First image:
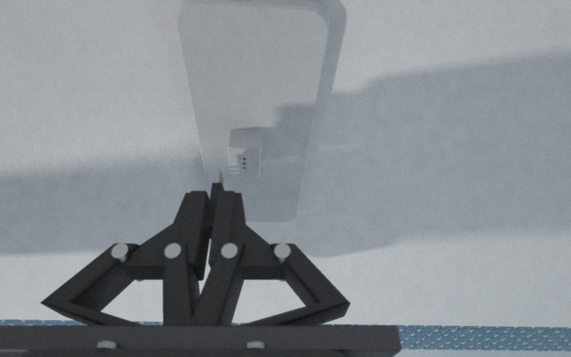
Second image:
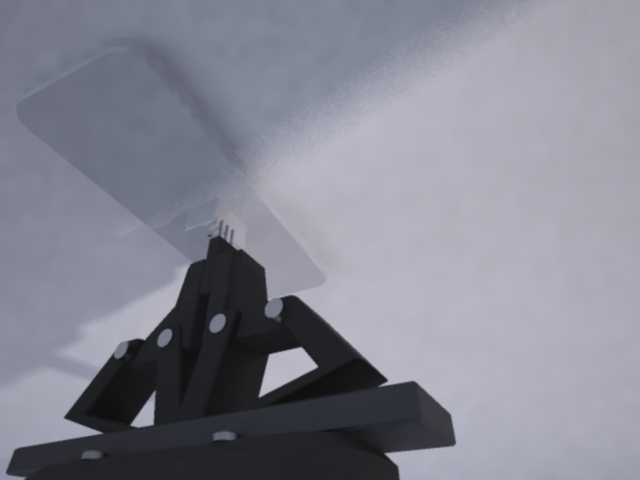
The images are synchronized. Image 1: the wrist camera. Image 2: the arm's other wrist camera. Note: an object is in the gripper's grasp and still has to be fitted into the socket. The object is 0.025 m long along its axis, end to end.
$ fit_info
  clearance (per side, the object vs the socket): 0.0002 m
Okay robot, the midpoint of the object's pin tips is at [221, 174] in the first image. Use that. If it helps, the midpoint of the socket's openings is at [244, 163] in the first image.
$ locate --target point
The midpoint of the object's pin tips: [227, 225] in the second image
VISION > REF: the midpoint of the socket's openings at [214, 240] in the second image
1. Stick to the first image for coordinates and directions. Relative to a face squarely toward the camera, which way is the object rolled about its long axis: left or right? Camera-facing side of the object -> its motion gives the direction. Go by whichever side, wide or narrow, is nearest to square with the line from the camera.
left

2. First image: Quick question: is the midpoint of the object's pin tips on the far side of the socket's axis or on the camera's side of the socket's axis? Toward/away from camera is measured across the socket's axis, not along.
far side

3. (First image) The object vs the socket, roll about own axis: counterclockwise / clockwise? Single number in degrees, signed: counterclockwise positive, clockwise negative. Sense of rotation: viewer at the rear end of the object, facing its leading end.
4

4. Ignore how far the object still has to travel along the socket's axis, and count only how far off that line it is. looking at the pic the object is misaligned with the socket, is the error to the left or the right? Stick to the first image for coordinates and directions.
to the left

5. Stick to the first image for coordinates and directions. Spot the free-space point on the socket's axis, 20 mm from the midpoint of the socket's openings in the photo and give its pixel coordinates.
[239, 210]

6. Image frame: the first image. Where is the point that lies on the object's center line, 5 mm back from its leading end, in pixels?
[219, 185]

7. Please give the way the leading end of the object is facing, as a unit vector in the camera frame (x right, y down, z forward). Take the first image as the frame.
[0.00, -0.80, 0.60]

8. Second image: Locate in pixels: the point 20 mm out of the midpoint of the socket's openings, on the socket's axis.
[205, 296]

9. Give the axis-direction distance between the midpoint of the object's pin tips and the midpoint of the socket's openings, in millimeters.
1 mm

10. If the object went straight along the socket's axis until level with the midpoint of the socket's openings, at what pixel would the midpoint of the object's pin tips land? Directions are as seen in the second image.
[228, 223]

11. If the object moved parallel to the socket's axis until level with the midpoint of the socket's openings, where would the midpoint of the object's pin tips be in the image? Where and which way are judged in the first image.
[221, 172]
